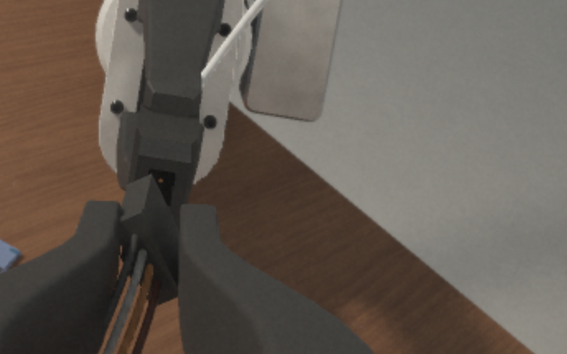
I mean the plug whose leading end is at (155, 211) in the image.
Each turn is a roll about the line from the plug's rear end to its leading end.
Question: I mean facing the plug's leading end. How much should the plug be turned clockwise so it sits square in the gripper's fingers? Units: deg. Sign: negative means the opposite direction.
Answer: -27
